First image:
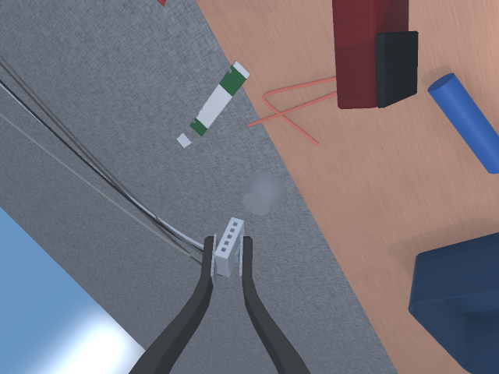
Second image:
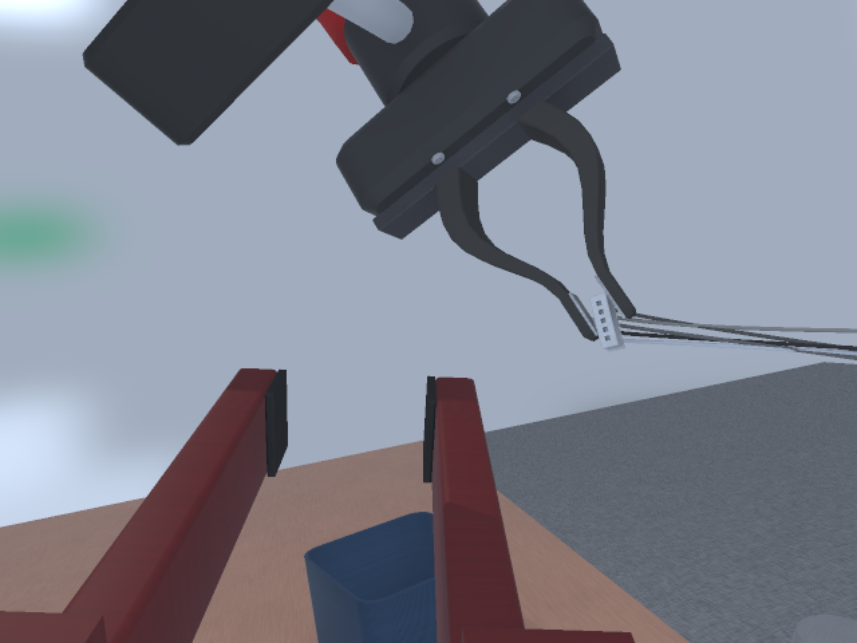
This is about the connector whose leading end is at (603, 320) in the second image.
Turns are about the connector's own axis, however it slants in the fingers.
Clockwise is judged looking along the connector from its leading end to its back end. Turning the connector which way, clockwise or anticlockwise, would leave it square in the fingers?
anticlockwise
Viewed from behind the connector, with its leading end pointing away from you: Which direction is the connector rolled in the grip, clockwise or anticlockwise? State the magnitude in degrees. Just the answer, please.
anticlockwise, 19°
